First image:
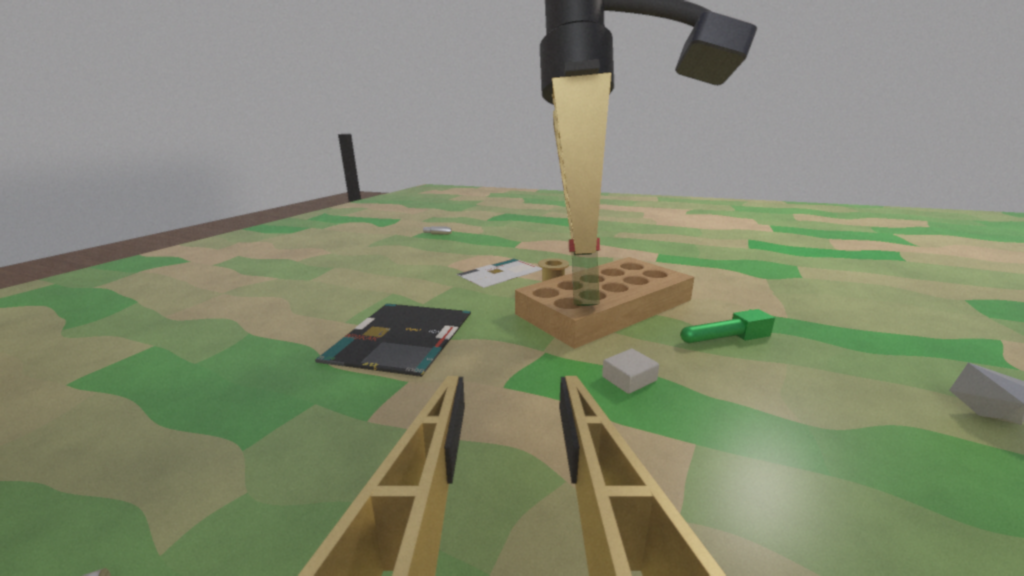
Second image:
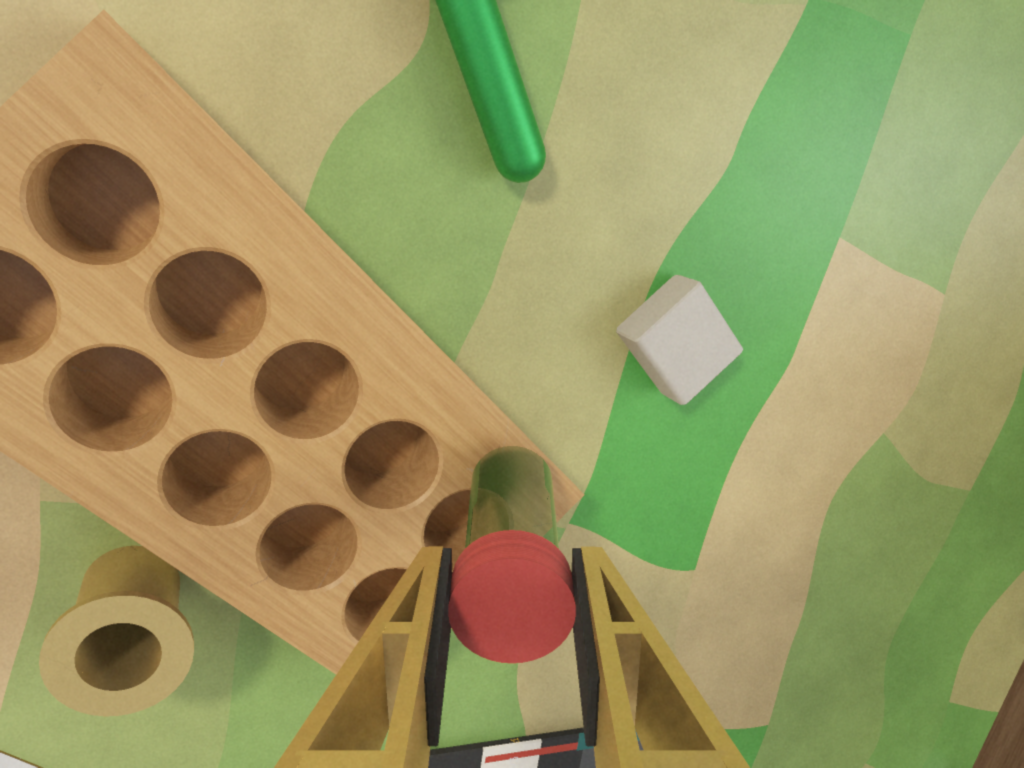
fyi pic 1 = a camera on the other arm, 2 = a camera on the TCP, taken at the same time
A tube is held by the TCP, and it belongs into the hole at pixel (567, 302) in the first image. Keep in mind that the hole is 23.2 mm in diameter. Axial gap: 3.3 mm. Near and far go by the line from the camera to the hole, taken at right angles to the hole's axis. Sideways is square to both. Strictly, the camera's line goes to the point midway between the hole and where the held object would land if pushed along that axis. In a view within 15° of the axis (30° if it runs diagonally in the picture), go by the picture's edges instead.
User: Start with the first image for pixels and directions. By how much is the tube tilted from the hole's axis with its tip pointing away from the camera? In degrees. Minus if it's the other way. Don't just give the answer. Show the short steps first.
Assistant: If it were straight, the tube would be seen about 66° from end-on
It's seen about 85° from end-on
Its tail end leans 85 - 66 = 19° away from the camera, so its tip points toward the camera
Final answer: -19
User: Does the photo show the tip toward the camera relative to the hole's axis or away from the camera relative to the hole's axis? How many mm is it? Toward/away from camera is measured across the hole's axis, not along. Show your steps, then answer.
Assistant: The first image: tip at (586, 304), hole at (567, 302)
The second image: tip at (511, 480), hole at (468, 532)
Let g be the gap along the axis, d the offset away from the first image's camera, and s the offset to the right in the first image
s ≈ 15.1 mm
In the first image it looks -1.1 mm out along the axis: 0.91 g + 0.41 d - 0.01 s = -1.1
In the second image it looks 16.2 mm across the axis (right is positive): -0.86 d + 0.51 s = 16.2
Solving: g = 3.4 mm, d = -9.9 mm
Final answer: toward, 9.9 mm
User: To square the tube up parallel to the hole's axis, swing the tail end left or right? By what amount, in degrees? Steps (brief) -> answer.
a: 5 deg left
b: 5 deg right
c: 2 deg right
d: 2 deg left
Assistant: Tip at (586, 304)
30 mm back along its center line: (585, 267)
If it were straight, that would be at (588, 269)
The difference has a component of 3.3 px left
At about 1.31 px/mm, that's 3.3 / 1.31 = 2.5 mm
Its tail end leans asin(2.5 / 30) = 5° that way, so its tip points right
Final answer: b
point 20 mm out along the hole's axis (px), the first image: (568, 280)
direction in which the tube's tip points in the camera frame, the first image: [0.05, 1.00, 0.03]
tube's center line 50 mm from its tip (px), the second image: (511, 605)
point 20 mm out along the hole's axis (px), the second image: (492, 571)
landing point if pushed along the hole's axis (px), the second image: (507, 474)
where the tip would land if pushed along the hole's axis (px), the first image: (586, 308)
